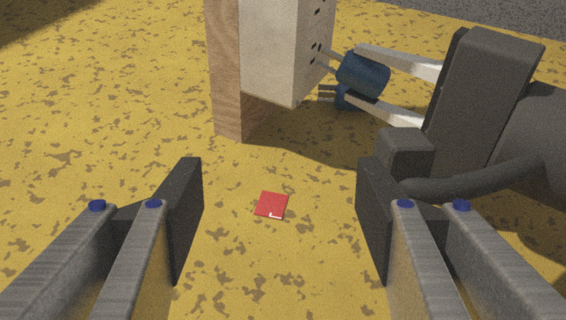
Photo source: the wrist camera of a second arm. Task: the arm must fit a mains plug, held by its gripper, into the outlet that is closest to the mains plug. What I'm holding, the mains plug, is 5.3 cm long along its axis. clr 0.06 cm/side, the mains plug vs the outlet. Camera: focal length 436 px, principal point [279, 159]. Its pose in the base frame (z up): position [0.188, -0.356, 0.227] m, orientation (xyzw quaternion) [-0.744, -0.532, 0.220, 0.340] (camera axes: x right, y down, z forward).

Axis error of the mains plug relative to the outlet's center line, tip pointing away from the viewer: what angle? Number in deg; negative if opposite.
-20
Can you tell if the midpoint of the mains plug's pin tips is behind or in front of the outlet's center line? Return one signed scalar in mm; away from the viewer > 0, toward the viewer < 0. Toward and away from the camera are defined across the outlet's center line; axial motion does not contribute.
-2.7
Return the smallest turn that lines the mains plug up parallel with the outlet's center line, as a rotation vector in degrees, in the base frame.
[12, -14, -12]
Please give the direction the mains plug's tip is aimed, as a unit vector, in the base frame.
[-0.57, -0.76, 0.31]
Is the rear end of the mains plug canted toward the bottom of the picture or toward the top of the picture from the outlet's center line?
down
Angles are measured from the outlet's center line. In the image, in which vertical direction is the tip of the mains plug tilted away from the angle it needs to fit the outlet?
Up
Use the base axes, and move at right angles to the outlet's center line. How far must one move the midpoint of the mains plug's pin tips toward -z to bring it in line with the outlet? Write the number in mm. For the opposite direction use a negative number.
0.8
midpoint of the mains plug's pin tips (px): [320, 53]
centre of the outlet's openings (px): [316, 50]
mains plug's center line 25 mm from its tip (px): [350, 67]
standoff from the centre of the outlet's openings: 5.0 mm
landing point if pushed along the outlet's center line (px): [314, 51]
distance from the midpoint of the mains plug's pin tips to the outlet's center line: 2.8 mm
